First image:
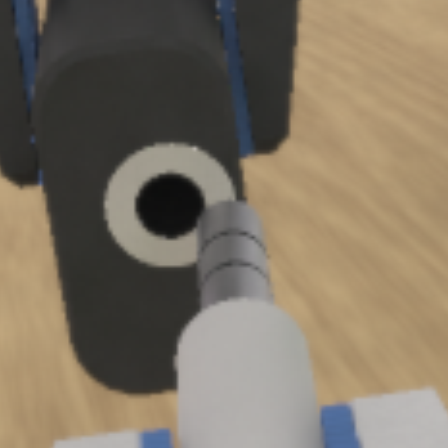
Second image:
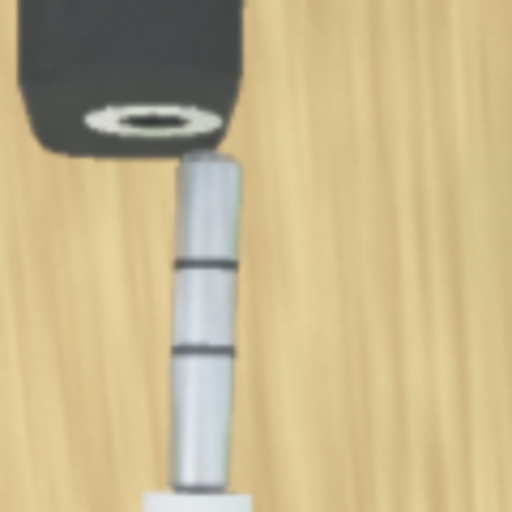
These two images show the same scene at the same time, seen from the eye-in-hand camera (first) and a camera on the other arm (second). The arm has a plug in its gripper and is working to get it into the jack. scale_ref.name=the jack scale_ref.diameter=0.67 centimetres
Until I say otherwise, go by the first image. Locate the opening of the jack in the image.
[170, 205]
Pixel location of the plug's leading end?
[229, 228]
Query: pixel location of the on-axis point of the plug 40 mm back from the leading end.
[248, 413]
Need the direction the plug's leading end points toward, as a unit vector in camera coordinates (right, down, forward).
[-0.02, -0.38, 0.92]
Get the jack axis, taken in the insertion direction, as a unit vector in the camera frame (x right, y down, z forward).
[-0.04, -0.38, 0.92]
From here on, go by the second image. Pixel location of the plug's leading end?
[209, 156]
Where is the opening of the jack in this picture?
[154, 121]
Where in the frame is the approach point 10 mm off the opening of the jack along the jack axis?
[152, 241]
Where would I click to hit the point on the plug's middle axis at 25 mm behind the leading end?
[199, 440]
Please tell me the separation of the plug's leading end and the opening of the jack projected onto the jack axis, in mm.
2 mm
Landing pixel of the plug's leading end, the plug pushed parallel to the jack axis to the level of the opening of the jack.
[210, 127]
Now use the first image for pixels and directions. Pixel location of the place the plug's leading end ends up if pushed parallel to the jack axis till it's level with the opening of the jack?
[228, 219]
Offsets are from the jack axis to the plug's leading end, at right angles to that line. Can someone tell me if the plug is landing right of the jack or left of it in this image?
It's landing right of it.
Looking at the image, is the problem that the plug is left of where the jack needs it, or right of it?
It's right of it.
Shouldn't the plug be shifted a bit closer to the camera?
Yes
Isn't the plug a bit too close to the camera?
No
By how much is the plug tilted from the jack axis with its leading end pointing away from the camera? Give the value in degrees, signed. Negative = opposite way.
-0.1
